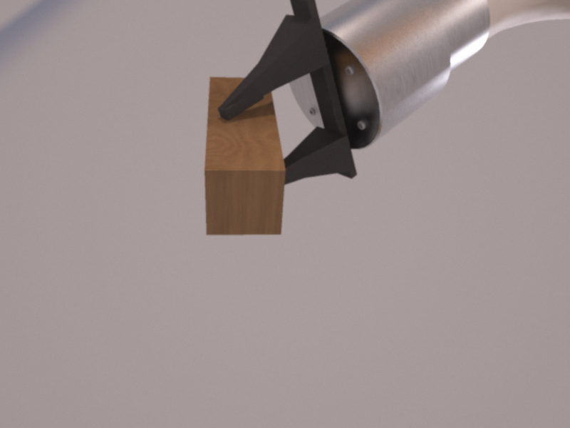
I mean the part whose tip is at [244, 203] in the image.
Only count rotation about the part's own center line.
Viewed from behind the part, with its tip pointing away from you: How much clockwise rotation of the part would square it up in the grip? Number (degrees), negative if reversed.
19

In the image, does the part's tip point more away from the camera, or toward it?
Toward

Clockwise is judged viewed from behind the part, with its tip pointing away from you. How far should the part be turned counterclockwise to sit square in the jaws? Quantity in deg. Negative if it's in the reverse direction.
-19

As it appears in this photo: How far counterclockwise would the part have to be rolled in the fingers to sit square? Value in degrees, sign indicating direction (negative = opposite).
19

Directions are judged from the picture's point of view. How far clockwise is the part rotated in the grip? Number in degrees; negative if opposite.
19
